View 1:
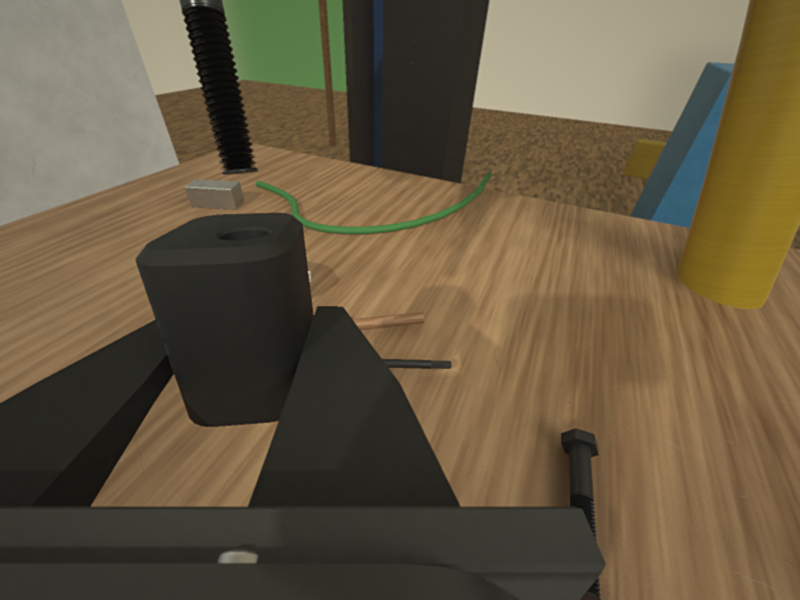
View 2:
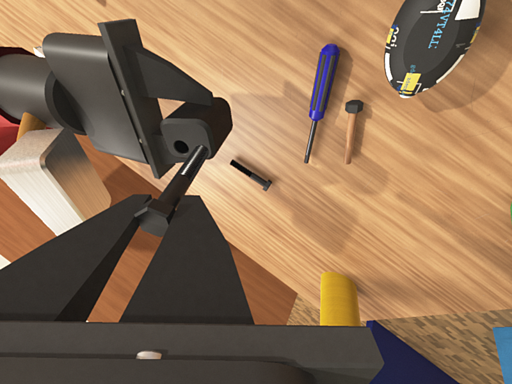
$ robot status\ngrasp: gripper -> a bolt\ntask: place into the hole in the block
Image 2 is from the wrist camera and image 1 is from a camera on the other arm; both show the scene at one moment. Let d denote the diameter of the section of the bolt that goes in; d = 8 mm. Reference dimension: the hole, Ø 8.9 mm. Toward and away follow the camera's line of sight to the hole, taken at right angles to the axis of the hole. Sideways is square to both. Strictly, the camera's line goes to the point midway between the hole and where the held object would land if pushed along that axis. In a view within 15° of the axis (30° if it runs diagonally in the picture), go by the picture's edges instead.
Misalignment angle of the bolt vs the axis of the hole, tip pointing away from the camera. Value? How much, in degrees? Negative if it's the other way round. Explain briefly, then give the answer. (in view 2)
If it were straight, the bolt would be seen about 40° from end-on
It's seen about 33° from end-on
Its back end leans 40 - 33 = 7° nearer to the camera, so its tip points further from the camera
Final answer: 7
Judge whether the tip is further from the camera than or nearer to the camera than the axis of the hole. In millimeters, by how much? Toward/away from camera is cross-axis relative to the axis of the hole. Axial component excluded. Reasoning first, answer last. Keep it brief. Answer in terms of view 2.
View 2: tip at x=202, y=150, hole at x=181, y=147
View 1: tip at x=240, y=173, hole at x=243, y=233
Let g be the gap along the axis, d the offset away from view 2's camera, and s the offset to the right in view 2
s ≈ 9.7 mm
In view 2 it looks -6.0 mm out along the axis: 0.68 g + 0.73 d - 0.04 s = -6.0
In view 1 it looks 13.1 mm out along the axis: 0.97 g - 0.21 d + 0.1 s = 13.1
Solving: g = 9.0 mm, d = -16.1 mm
Final answer: Nearer, 16.1 mm
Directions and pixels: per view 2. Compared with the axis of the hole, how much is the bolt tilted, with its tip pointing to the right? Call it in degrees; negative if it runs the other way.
-1
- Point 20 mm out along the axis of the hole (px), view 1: x=220, y=113
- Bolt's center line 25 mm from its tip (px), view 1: x=210, y=41
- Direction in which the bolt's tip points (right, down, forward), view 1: [0.10, 0.94, 0.32]
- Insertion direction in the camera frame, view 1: [0.01, 0.90, 0.43]
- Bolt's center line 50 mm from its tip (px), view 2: x=160, y=214
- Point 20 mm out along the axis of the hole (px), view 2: x=164, y=166
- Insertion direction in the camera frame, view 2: [0.24, -0.65, 0.72]
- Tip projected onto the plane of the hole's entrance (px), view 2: x=208, y=142
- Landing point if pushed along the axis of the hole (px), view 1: x=248, y=213
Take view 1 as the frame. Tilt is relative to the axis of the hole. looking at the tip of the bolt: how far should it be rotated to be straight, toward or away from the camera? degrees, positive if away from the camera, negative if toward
+8°
